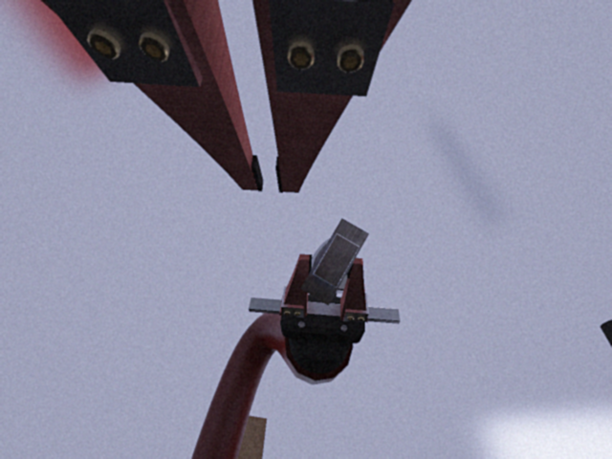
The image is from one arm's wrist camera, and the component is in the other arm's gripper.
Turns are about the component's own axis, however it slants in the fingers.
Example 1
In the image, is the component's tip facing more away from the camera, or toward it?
toward

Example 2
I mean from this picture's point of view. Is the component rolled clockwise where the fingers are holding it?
yes
